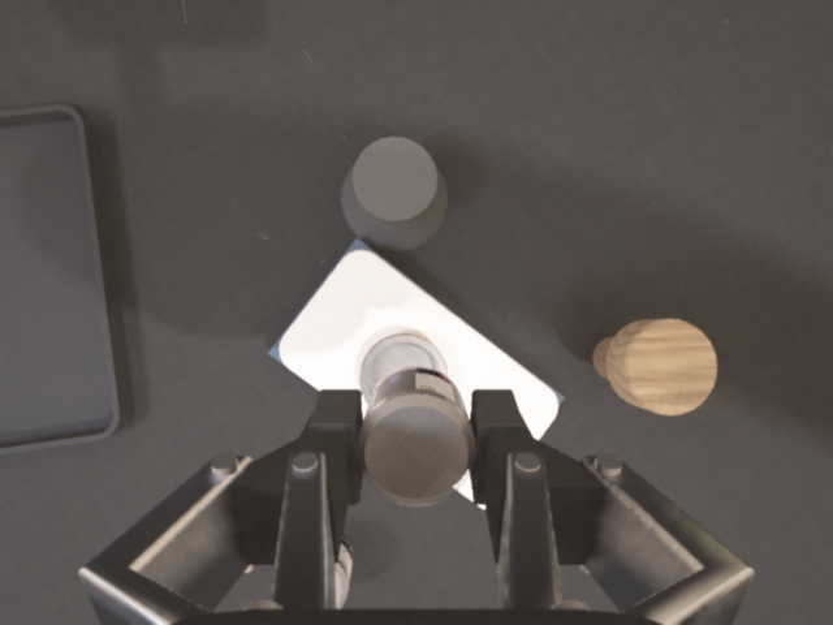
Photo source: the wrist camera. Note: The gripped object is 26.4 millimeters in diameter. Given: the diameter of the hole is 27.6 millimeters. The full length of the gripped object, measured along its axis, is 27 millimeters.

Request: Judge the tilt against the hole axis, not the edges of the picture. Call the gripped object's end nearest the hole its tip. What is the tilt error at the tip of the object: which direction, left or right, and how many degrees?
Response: Right, 6°
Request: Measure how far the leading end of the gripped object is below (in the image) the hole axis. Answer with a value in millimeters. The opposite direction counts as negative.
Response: -1.8
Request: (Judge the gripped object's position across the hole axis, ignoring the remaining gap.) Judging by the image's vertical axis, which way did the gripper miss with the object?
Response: Up
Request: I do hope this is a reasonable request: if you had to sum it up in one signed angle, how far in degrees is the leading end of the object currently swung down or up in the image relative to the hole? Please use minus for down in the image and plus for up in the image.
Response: +8°
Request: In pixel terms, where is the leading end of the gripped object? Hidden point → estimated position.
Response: (416, 410)
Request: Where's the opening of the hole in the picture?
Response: (404, 378)
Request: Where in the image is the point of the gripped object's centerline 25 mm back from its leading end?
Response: (416, 451)
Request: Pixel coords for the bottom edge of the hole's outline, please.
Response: (404, 411)
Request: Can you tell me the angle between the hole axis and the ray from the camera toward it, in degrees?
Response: 10°
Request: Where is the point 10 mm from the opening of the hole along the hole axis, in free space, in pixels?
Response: (406, 382)
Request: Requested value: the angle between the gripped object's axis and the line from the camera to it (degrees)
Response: 21°
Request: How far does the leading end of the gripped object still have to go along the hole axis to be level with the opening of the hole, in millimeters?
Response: Hard to tell when looking along the axis: probably 48 to 69 mm. A side view would settle it.
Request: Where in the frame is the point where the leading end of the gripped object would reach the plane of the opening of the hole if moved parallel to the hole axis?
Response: (399, 374)
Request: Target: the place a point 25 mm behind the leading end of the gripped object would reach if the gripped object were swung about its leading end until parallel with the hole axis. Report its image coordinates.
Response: (428, 436)
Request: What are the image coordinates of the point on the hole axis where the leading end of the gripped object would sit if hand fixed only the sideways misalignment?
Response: (424, 416)
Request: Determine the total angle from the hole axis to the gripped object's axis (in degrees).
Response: 10°
